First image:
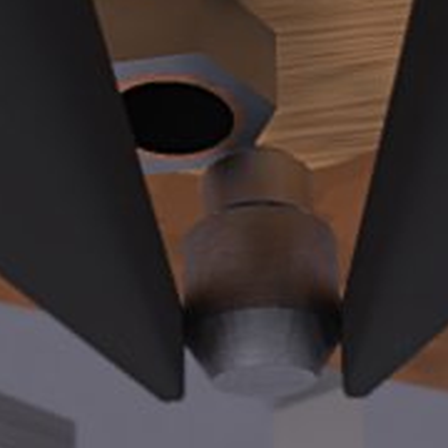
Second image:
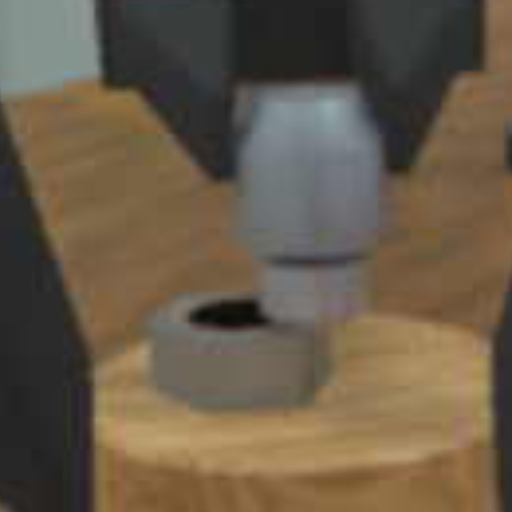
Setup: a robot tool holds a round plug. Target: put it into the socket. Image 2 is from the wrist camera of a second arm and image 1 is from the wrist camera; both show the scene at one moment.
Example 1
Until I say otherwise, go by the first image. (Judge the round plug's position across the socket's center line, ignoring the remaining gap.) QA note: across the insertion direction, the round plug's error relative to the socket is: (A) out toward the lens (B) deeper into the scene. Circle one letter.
B
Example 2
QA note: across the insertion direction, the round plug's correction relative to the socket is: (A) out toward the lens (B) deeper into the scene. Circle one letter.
A
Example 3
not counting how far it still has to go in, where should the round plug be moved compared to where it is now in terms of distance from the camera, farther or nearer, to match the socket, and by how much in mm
nearer, 10.8 mm
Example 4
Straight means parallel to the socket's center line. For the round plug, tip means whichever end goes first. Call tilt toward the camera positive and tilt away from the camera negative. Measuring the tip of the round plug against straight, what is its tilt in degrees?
-2°
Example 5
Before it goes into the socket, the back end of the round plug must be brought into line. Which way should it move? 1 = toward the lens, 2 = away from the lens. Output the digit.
2
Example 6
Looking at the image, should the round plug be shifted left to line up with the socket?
Yes
